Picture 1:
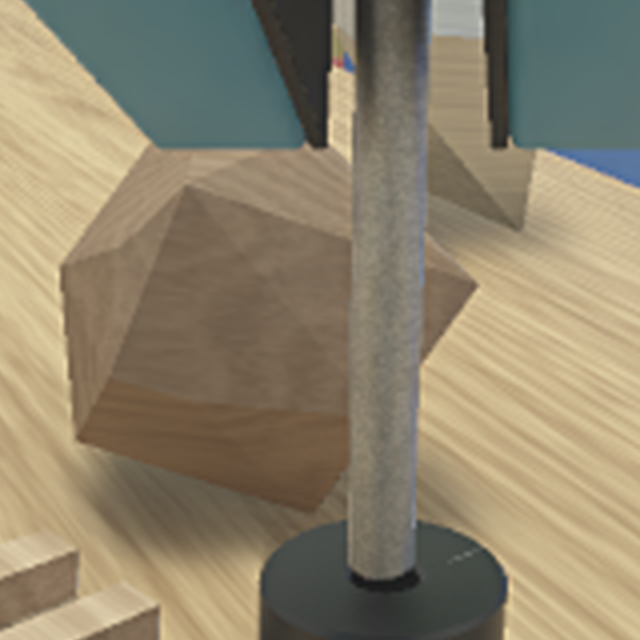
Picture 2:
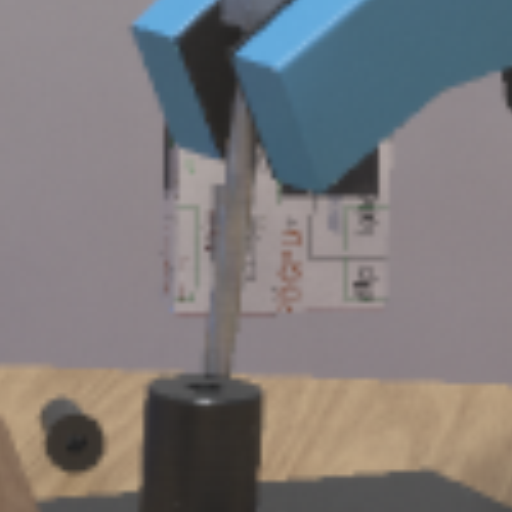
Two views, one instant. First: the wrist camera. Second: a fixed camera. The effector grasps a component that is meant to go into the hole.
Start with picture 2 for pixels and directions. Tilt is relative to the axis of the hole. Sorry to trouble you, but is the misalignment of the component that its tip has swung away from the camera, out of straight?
No

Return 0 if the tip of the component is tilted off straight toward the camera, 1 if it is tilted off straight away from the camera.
0

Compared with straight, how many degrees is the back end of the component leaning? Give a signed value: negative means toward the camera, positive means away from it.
+2°

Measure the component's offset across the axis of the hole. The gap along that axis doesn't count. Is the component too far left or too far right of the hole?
right

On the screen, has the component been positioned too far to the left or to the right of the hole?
It has been positioned too far to the right.

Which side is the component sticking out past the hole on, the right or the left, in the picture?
right

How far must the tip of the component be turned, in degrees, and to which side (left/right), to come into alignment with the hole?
3 degrees, right

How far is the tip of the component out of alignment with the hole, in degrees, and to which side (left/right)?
3 degrees, left

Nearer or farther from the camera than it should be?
farther
